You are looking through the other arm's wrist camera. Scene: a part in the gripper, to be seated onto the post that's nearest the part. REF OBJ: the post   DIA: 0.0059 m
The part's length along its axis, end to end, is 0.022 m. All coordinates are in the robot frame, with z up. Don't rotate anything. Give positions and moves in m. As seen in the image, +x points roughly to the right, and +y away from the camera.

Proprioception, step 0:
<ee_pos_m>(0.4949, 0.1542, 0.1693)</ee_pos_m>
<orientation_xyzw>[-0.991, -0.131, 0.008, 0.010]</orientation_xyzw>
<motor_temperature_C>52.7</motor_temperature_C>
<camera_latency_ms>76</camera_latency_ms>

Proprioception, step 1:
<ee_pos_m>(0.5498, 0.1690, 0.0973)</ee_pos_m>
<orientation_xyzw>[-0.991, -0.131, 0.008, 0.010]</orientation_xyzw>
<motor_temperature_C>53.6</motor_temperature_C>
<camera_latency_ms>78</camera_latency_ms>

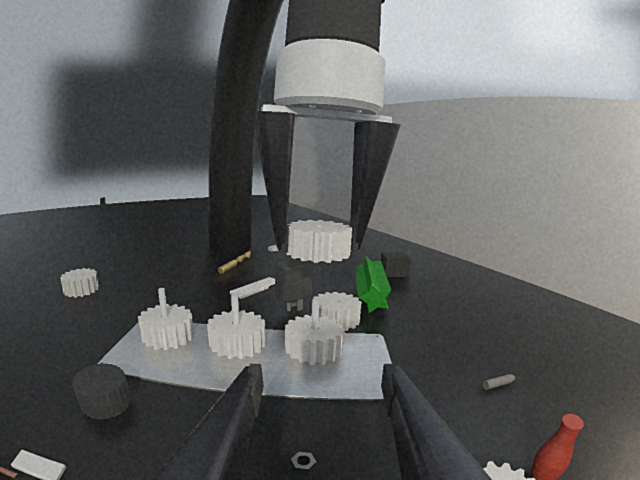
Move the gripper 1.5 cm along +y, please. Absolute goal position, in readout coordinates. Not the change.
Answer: (0.5498, 0.1840, 0.0973)
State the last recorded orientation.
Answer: [-0.991, -0.131, 0.008, 0.010]
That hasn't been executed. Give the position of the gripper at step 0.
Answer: (0.4949, 0.1542, 0.1693)
